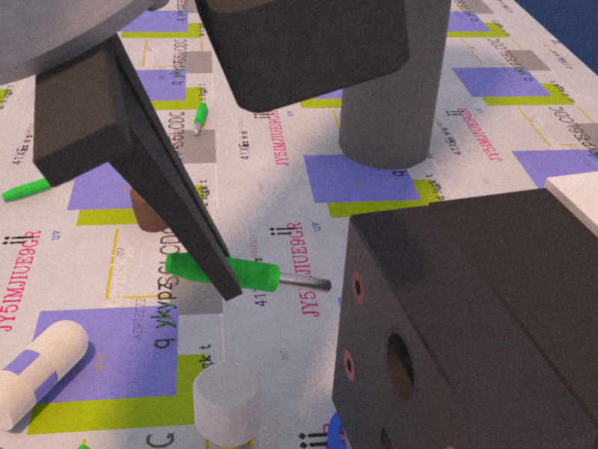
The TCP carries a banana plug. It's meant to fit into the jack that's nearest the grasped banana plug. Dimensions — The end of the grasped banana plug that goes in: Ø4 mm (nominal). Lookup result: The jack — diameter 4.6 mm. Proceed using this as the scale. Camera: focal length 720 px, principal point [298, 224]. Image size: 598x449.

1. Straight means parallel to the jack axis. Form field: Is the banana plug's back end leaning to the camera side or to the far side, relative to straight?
The back end leans 14.4° to the camera side.
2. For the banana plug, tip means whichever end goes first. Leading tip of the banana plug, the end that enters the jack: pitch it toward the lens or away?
Toward the lens
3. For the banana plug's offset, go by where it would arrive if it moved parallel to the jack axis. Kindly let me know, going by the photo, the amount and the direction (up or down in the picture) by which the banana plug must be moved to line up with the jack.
Down, 1.6 mm
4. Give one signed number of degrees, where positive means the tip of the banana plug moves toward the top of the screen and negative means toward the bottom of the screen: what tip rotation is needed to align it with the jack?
14.8
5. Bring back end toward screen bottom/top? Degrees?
Toward screen bottom, 14.8°
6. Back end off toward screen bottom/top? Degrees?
Toward screen top, 14.8°
